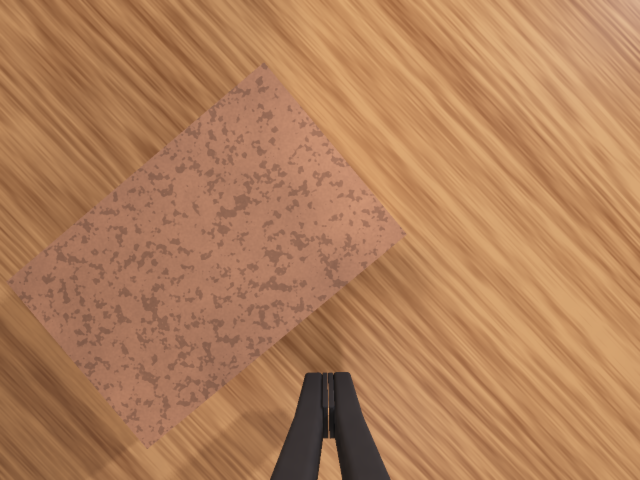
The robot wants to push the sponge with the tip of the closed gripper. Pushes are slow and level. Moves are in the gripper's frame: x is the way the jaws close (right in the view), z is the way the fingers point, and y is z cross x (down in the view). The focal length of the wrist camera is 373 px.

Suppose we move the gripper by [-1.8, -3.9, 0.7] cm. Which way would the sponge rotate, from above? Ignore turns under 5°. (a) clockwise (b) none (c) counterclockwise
c

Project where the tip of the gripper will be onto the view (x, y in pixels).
[269, 266]

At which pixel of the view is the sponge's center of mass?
[218, 255]
